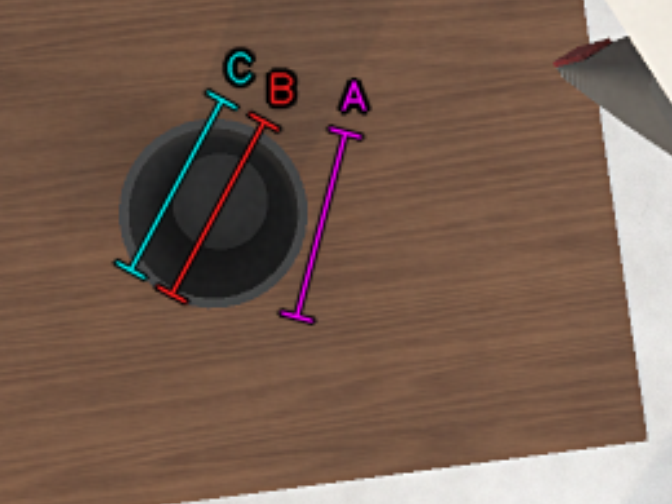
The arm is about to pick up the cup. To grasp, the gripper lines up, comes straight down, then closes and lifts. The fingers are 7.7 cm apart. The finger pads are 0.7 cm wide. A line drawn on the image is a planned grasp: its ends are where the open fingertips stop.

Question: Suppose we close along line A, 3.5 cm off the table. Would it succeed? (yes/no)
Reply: no
